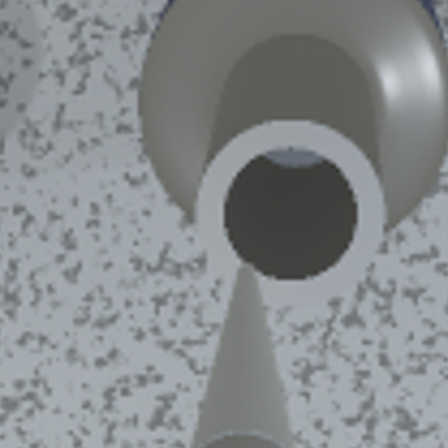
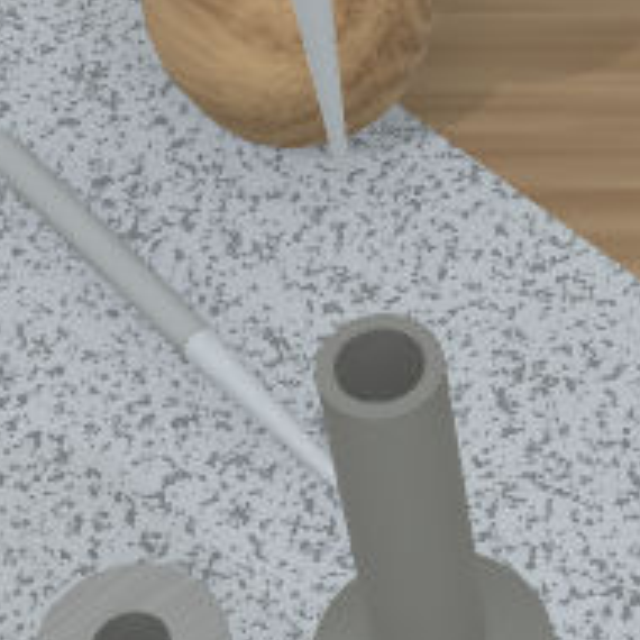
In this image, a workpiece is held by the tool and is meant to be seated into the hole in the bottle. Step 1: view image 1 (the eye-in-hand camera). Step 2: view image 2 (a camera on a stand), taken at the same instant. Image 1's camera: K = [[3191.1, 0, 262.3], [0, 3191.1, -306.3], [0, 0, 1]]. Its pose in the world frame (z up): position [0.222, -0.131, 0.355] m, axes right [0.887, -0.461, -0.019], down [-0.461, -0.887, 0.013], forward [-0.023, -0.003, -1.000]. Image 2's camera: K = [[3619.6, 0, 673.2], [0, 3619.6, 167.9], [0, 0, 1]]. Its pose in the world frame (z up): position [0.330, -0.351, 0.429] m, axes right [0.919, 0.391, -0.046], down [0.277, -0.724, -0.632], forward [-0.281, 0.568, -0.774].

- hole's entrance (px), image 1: x=290, y=214
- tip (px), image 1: x=246, y=272
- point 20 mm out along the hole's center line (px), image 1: x=287, y=268
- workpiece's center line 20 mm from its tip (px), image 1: x=245, y=344
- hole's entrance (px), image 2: x=379, y=365
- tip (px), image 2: x=343, y=174
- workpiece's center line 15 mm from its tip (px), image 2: x=326, y=76
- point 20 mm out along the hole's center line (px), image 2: x=357, y=246
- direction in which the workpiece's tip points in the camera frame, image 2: [0.04, 0.62, 0.79]
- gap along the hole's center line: 28 mm
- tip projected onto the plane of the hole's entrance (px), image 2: x=375, y=344
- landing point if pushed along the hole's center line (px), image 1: x=256, y=196
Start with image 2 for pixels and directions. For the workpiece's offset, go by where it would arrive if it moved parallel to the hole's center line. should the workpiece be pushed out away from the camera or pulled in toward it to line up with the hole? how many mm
pulled in toward the camera, 3 mm
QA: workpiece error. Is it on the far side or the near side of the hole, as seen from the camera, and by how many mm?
Far side, 3 mm
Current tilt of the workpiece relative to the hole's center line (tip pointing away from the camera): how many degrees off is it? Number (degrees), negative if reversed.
1
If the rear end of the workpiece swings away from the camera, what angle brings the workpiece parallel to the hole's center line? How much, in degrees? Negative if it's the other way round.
1
